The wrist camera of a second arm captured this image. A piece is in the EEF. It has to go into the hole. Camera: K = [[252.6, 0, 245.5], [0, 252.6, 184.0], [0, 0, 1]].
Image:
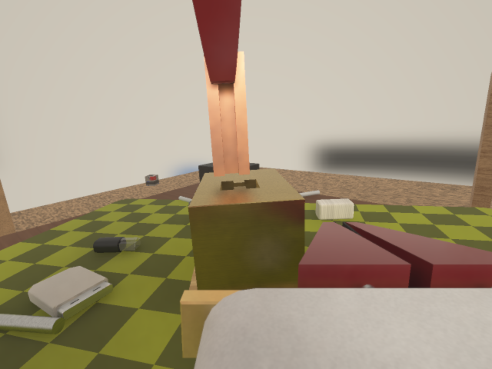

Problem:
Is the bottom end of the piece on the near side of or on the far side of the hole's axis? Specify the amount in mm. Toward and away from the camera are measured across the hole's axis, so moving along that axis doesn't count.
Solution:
Unclear from this view: somewhere between 3.0 mm to the far side and 16.0 mm to the far side. I'd look again from closer, or from another side.
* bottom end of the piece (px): [231, 172]
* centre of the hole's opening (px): [239, 184]
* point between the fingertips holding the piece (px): [223, 86]
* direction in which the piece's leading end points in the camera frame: [0.05, 0.97, 0.24]
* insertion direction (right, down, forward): [0.05, 0.97, 0.24]
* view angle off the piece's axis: 79°
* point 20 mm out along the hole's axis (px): [237, 157]
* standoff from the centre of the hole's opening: 7.9 mm
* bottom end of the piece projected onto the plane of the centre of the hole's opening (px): [232, 182]
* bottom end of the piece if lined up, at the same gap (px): [238, 174]
